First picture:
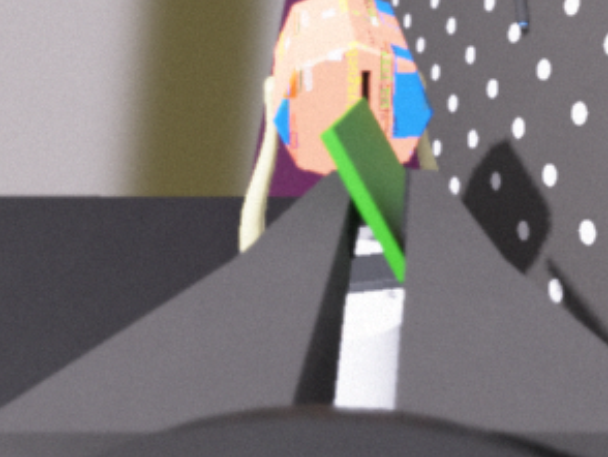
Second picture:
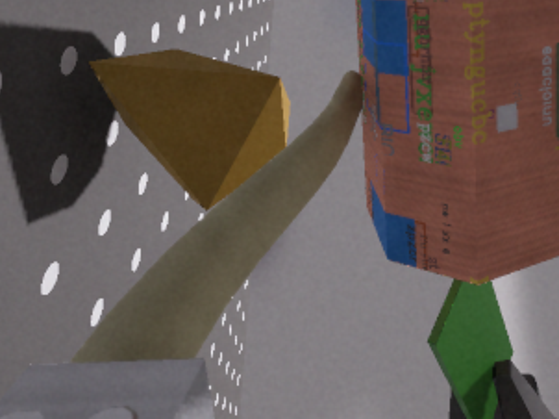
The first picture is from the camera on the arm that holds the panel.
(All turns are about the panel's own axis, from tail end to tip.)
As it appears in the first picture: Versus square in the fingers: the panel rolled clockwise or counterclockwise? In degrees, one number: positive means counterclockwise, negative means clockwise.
+29
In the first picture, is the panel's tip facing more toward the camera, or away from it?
away
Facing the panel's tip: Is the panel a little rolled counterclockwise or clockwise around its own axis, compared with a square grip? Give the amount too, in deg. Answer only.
clockwise, 29°
